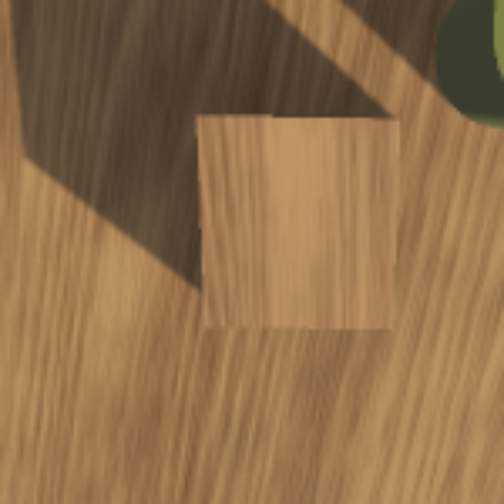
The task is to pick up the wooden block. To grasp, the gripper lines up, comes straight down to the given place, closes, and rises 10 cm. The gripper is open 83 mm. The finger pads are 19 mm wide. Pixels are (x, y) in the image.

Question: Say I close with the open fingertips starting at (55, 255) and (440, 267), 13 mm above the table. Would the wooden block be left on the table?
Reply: No
